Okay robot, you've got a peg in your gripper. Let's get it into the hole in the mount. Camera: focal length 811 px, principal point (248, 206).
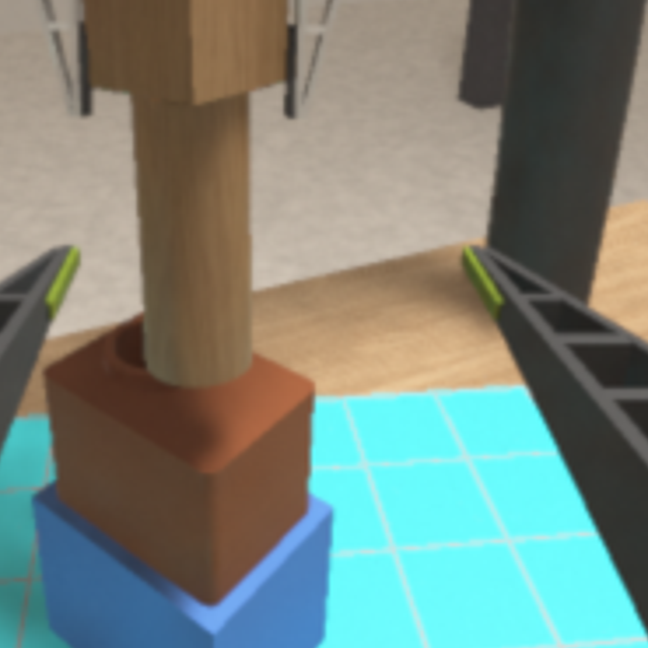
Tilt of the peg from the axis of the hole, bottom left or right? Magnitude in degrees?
1° right

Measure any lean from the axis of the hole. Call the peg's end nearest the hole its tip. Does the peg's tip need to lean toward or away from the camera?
It needs to lean away from the camera.

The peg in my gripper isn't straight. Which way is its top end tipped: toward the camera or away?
Away from the camera.

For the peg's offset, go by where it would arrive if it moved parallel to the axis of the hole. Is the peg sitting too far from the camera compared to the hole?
No
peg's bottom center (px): (199, 358)
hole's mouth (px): (158, 342)
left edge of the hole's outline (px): (113, 345)
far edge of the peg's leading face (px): (197, 332)
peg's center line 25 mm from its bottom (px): (196, 279)
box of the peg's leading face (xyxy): [146, 332, 252, 387]
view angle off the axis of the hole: 56°
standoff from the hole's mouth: 24.9 mm
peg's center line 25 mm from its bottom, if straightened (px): (198, 282)
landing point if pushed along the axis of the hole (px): (200, 426)
